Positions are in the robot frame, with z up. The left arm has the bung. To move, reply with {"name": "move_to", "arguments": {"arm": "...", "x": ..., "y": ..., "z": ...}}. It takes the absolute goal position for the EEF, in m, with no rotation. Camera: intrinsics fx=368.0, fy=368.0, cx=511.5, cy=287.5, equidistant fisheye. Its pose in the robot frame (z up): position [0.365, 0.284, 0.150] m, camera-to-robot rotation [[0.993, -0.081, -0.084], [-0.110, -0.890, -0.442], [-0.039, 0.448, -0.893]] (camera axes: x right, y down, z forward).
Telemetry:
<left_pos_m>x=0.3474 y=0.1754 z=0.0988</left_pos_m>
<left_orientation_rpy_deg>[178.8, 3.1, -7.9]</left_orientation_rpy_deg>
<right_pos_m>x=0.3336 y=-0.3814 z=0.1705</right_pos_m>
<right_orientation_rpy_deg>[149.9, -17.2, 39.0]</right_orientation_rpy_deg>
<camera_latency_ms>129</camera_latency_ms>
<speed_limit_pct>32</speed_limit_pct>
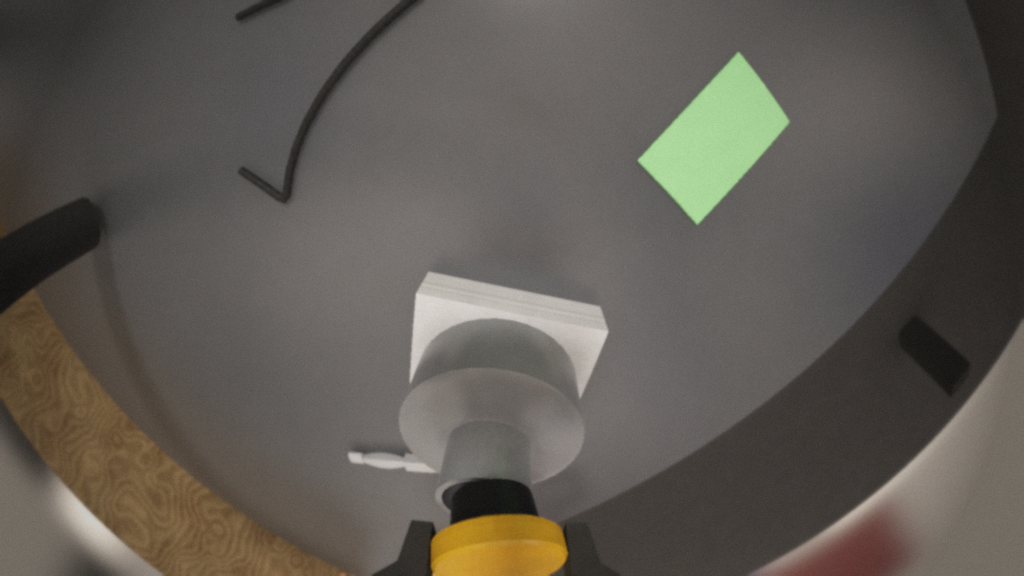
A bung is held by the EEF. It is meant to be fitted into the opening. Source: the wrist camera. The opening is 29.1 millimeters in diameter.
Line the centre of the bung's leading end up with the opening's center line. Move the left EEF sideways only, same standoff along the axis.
{"name": "move_to", "arguments": {"arm": "left", "x": 0.3432, "y": 0.1692, "z": 0.0988}}
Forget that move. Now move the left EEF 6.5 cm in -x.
{"name": "move_to", "arguments": {"arm": "left", "x": 0.2824, "y": 0.1754, "z": 0.0988}}
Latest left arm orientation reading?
[178.8, 3.1, -7.9]
